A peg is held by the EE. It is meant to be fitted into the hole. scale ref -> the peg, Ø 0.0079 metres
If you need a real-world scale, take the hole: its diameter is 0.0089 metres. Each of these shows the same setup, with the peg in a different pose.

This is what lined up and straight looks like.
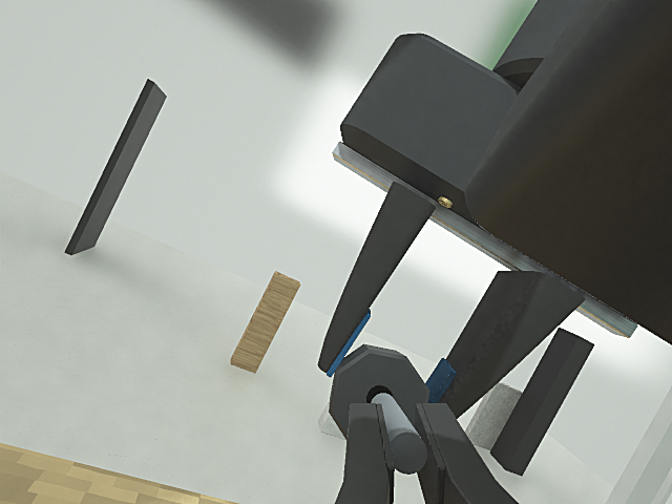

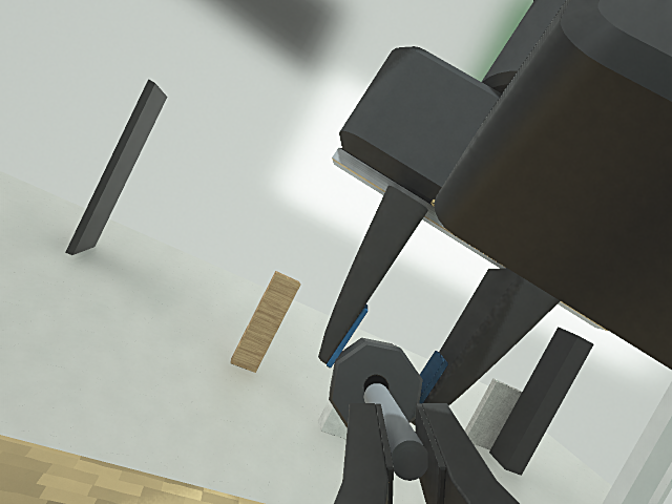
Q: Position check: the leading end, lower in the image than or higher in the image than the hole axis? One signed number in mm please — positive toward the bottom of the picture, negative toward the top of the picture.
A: -0.9
